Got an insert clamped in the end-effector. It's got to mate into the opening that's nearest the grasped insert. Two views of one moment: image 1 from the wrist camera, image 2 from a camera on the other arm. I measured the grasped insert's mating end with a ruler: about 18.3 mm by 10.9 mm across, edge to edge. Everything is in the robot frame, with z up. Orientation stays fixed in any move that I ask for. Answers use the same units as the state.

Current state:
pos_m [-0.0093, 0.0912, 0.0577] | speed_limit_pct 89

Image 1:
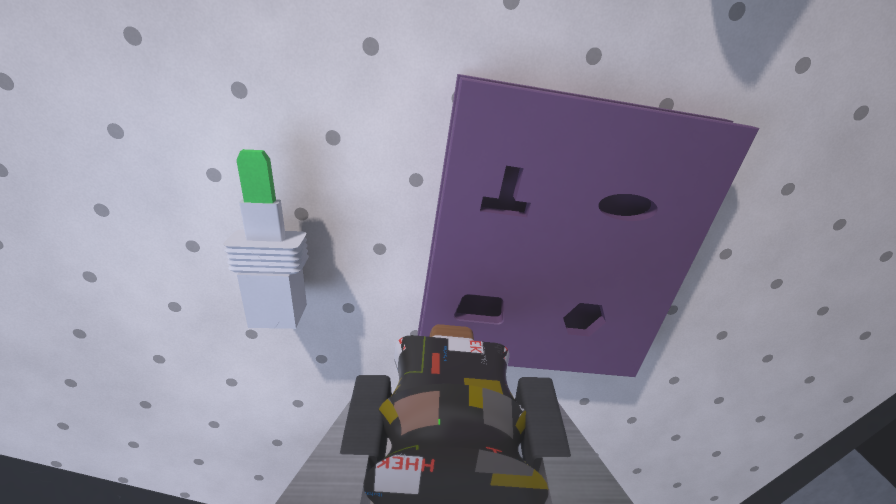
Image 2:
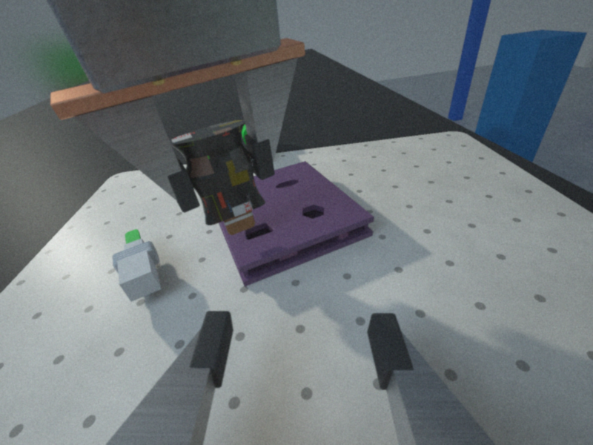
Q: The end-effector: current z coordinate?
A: 0.0577 m
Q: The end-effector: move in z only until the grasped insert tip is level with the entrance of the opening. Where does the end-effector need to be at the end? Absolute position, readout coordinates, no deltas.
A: [-0.0093, 0.0912, 0.0465]
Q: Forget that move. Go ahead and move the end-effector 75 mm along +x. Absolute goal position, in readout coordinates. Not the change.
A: [0.0657, 0.0912, 0.0577]
